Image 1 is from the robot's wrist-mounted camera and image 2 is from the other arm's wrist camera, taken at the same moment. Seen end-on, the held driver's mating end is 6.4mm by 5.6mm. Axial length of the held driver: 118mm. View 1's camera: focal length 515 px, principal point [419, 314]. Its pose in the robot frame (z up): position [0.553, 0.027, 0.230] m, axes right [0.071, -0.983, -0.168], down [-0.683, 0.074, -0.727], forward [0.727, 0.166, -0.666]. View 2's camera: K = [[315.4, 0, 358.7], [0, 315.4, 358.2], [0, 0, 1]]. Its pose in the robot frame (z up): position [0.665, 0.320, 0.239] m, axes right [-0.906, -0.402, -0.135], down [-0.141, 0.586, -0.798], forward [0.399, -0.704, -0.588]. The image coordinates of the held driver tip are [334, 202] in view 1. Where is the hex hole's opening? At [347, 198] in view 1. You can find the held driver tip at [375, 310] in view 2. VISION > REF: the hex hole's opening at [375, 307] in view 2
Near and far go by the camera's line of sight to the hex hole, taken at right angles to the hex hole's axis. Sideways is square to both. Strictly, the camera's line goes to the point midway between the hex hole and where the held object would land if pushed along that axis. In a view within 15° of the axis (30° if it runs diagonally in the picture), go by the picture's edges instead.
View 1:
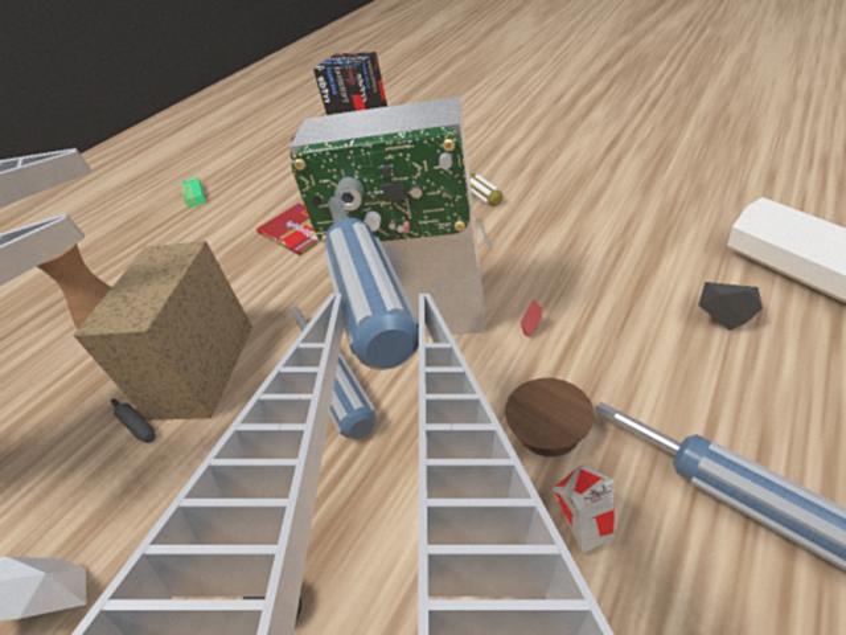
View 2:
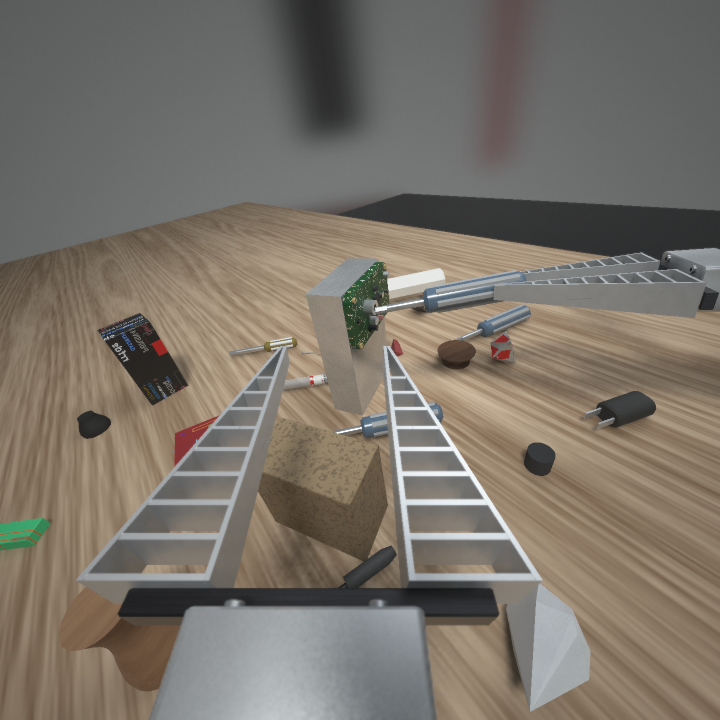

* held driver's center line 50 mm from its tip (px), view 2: [435, 299]
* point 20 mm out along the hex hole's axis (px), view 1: [339, 221]

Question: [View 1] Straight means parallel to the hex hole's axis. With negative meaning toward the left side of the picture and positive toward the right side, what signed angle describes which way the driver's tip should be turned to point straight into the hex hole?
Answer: +15°
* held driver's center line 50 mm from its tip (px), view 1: [352, 248]

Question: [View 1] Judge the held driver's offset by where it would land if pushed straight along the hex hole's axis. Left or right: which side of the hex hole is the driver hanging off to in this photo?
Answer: left

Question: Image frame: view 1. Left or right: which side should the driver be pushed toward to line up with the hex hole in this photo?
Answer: right

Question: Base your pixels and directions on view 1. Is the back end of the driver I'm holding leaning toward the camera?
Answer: Yes.

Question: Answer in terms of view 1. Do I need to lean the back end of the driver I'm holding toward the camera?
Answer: No.

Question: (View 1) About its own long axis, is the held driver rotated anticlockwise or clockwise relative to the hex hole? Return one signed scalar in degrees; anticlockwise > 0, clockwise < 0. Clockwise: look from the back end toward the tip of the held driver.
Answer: -10
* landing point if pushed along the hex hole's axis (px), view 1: [335, 199]

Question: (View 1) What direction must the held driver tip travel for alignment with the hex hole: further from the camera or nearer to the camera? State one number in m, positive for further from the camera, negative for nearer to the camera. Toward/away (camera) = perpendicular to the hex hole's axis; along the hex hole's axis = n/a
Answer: -0.003
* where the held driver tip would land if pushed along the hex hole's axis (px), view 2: [372, 310]
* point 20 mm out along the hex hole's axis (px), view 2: [397, 309]
